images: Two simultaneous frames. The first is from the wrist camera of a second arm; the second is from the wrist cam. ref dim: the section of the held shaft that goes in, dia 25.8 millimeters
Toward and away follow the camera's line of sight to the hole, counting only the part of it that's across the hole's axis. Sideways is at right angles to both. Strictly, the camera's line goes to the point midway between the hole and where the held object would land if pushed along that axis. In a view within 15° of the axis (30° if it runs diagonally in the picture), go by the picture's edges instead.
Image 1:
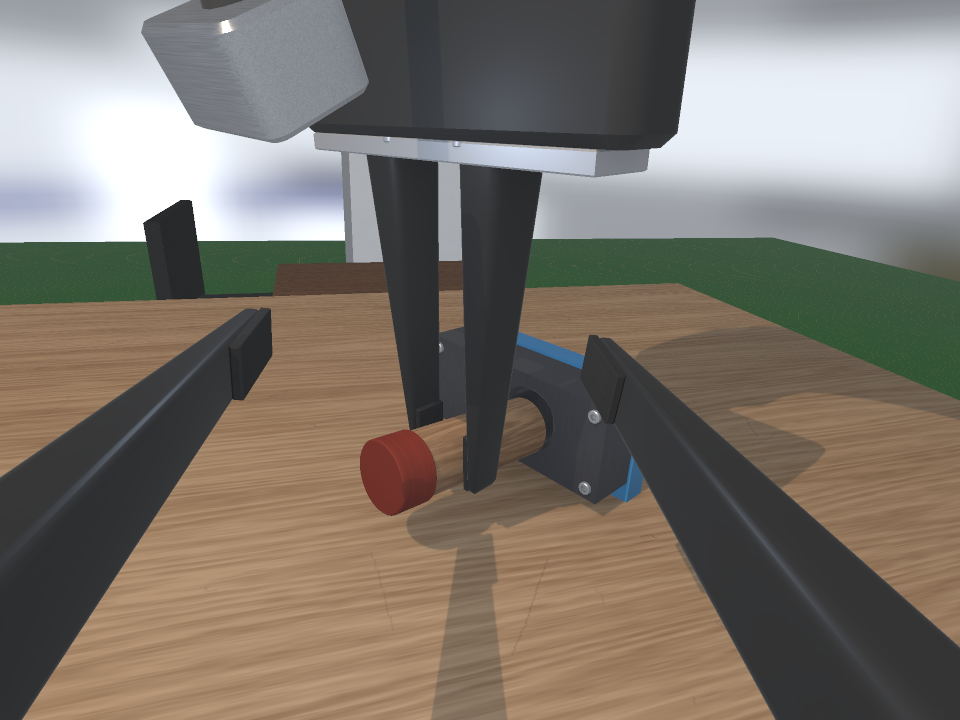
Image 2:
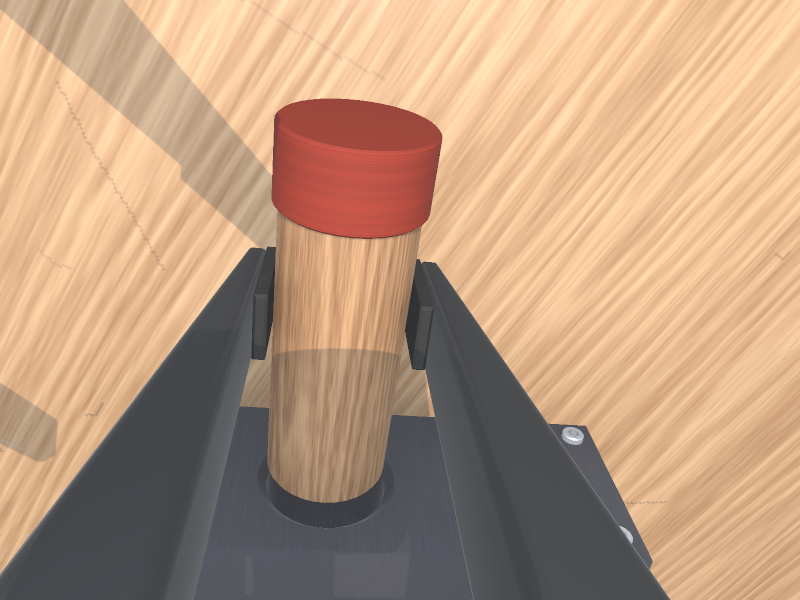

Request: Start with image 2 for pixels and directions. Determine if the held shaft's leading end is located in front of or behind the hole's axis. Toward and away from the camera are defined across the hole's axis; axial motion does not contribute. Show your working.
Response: Image 2: tip at (325, 464), hole at (326, 476)
Image 1: tip at (526, 424), hole at (528, 418)
Let g be the gap along the axis, d the offset away from image 2's camera, and s the offset to the right in image 2
s ≈ -0.5 mm
In image 2 it looks 2.6 mm out along the axis: 0.75 g + 0.67 d = 2.6
In image 1 it looks 2.2 mm across the axis (down is positive): 0.75 d - 0.67 s = 2.2
Solving: g = 1.2 mm, d = 2.5 mm
Answer: behind
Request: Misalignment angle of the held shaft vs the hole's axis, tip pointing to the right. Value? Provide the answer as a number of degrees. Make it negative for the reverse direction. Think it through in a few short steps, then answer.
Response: Tip at (325, 464)
50 mm back along its center line: (344, 270)
If it were straight, that would be at (344, 262)
The difference has a component of 1.2 px to the right
At about 5.3 px/mm, that's 1.2 / 5.3 = 0.2 mm
Its tail end leans asin(0.2 / 50) = 0° that way
Answer: 0
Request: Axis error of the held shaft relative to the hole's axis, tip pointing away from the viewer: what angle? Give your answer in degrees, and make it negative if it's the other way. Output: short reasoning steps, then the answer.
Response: Tip at (325, 464)
50 mm back along its center line: (344, 270)
If it were straight, that would be at (344, 262)
The difference has a component of 7.4 px toward the viewer
At about 2.21 px/mm, that's 7.4 / 2.21 = 3.3 mm
Its tail end leans asin(3.3 / 50) = 4° that way, so its tip points away from the viewer
Answer: 4
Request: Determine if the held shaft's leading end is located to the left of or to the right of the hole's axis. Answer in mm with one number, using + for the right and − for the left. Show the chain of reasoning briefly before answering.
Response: Tip at (325, 464), hole at (326, 476)
Gap along the axis ≈ 1.3 mm
Pushed straight in, it lands at (325, 469)
Its miss has a component of 2.5 px to the left
Scale that way ≈ 4.49 px/mm
Offset = 2.5 / 4.49 = 0.6 mm
Answer: -0.6
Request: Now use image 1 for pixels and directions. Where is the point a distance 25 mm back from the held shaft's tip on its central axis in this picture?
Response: (486, 439)
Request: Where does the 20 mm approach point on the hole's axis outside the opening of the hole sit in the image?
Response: (496, 432)
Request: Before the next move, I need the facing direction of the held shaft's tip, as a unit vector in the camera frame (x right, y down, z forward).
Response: [0.72, -0.16, 0.67]
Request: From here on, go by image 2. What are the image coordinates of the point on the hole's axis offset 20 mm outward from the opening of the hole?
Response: (333, 403)
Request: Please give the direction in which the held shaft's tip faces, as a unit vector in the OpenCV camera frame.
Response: [-0.13, 0.85, 0.51]
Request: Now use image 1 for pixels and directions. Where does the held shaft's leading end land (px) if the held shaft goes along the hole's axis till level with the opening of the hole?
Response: (528, 423)
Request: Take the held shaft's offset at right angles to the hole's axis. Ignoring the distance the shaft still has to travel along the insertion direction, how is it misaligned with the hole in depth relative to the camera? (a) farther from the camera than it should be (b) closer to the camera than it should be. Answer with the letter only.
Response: a
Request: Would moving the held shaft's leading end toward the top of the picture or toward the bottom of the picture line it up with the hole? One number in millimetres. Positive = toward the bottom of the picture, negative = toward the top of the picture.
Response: -2.2
